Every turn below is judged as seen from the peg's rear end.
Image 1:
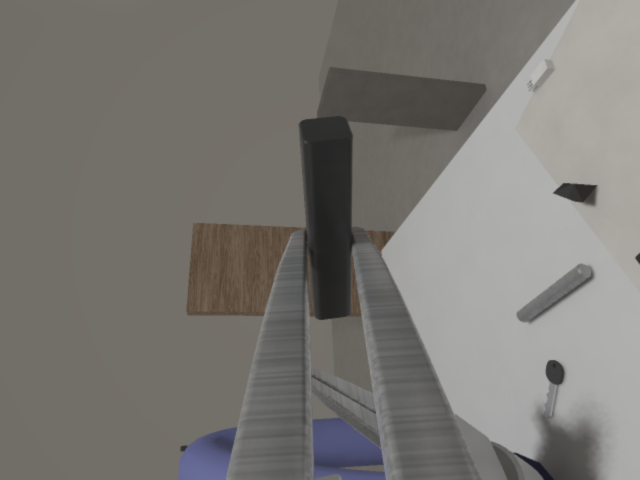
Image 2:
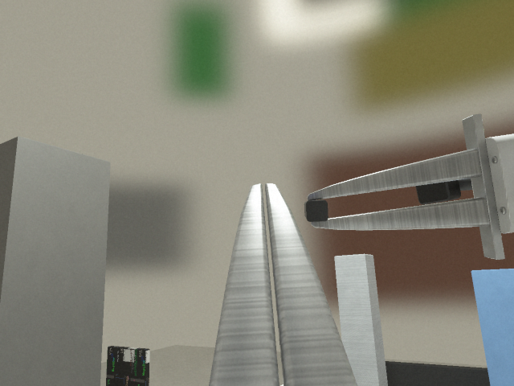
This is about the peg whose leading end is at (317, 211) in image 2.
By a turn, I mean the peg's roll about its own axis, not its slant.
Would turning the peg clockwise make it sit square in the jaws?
Yes
